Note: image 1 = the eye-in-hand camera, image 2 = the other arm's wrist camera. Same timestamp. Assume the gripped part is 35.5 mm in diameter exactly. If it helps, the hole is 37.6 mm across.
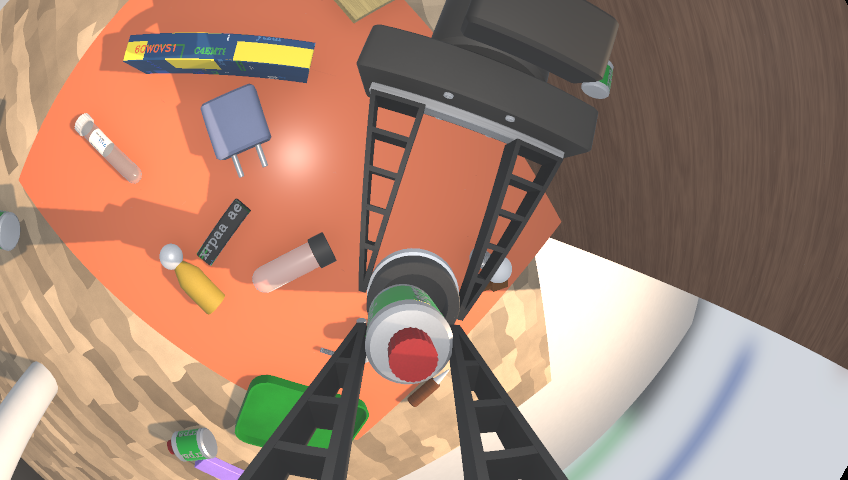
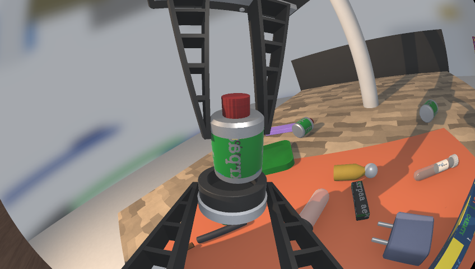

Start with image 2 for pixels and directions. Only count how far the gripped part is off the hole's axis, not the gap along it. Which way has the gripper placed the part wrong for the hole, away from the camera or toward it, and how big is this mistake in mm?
Away from the camera, 5 mm.

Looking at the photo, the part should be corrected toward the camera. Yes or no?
Yes

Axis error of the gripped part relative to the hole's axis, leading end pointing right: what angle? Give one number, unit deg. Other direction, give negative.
2

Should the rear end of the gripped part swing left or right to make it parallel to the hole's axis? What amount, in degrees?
2° right

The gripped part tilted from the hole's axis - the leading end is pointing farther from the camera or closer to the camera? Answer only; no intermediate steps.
farther

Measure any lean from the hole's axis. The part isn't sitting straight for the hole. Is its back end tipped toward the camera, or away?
Toward
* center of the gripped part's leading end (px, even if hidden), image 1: [402, 315]
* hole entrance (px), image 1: [413, 307]
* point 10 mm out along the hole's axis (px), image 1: [413, 315]
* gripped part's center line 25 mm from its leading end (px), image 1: [406, 331]
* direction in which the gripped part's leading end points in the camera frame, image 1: [-0.11, -0.03, 0.99]
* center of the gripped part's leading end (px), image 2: [238, 170]
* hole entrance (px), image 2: [232, 177]
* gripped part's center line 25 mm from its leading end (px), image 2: [237, 140]
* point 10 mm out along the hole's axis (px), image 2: [232, 164]
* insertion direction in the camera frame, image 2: [0.00, 0.97, 0.22]
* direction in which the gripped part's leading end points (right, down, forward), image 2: [0.04, 0.91, 0.41]
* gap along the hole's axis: 3 mm
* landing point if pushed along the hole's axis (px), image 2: [238, 174]
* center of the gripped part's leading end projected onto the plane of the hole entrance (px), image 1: [402, 313]
